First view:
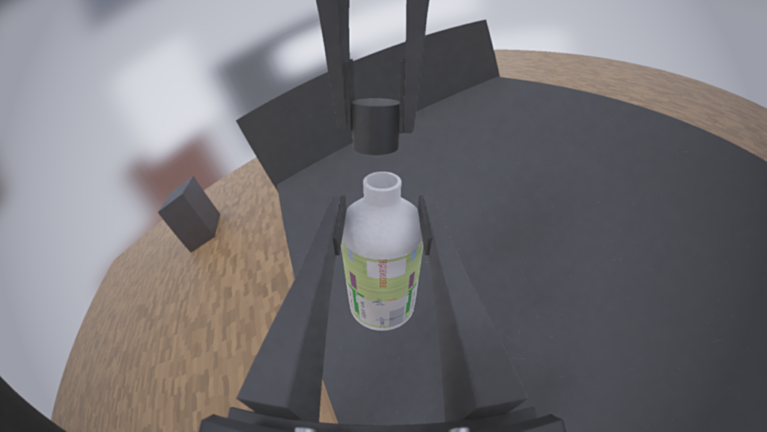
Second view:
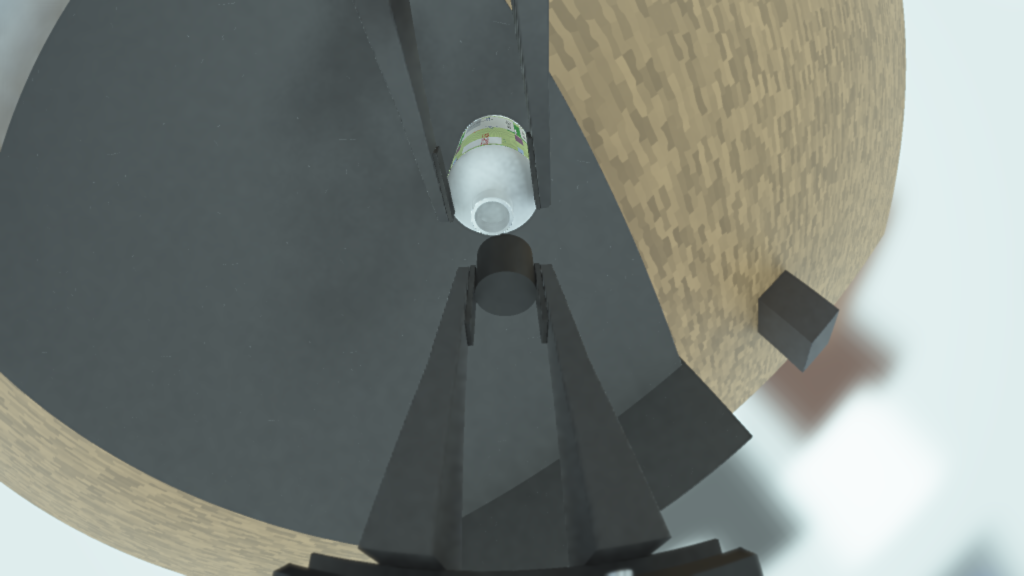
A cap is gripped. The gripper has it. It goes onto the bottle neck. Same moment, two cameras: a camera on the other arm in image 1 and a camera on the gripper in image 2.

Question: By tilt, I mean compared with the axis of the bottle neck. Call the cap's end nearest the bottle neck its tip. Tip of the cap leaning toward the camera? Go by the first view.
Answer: Yes

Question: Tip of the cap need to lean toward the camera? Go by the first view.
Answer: No

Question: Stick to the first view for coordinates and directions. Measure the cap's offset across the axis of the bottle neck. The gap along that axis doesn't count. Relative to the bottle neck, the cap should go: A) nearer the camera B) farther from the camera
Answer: A

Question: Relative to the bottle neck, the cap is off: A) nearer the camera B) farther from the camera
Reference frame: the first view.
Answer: B

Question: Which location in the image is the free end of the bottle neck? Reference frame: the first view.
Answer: [382, 180]

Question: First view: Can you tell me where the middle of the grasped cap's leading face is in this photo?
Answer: [375, 147]

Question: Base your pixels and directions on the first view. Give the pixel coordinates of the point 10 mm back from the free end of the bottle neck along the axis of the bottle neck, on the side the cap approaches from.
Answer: [382, 162]

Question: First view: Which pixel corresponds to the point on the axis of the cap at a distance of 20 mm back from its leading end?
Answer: [376, 108]

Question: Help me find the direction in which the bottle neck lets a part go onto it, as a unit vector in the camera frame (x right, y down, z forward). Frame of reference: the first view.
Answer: [0.00, 0.80, 0.60]

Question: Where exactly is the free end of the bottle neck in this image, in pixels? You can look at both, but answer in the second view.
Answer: [492, 217]

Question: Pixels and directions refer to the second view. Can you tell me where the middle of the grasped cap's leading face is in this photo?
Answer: [504, 256]

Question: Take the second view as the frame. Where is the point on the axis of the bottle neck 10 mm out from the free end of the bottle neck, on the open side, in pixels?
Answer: [491, 228]

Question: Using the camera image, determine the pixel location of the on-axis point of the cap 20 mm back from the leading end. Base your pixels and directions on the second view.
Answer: [505, 288]

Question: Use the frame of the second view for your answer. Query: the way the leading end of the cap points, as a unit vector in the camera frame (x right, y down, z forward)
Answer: [-0.03, -0.67, 0.74]

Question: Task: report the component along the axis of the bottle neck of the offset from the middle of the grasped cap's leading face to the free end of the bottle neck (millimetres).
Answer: 12 mm

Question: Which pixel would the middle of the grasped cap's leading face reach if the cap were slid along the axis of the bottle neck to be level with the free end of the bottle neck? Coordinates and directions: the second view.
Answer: [504, 241]

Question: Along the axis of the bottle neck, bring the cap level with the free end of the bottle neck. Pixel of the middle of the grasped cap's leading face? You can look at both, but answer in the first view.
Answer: [376, 168]

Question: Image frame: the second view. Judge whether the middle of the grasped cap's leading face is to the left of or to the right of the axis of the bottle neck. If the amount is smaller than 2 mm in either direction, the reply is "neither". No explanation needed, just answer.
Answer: Right

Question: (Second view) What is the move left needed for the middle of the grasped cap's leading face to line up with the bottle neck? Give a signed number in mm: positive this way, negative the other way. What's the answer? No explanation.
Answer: 5
